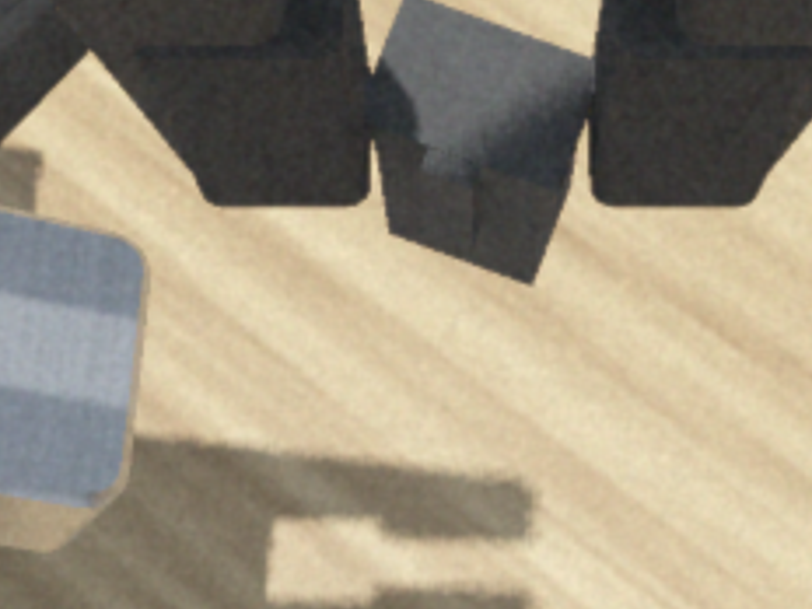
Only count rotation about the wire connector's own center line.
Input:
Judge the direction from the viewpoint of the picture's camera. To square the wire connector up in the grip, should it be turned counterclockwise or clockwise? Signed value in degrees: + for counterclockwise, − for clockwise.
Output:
21
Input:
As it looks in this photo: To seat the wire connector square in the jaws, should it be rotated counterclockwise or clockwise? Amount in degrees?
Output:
counterclockwise, 21 degrees
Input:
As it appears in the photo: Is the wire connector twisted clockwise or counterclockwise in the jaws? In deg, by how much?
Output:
clockwise, 21 degrees
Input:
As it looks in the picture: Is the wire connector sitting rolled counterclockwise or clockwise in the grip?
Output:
clockwise
